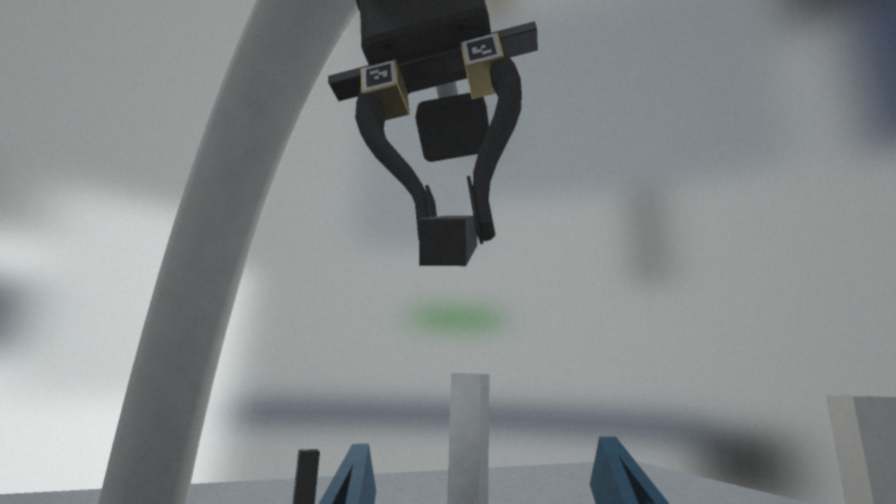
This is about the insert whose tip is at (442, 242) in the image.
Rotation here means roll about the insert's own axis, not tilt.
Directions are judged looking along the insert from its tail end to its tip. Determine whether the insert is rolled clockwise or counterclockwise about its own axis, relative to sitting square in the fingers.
Counterclockwise
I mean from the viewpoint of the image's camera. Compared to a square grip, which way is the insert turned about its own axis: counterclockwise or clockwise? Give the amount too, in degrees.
Clockwise, 12°
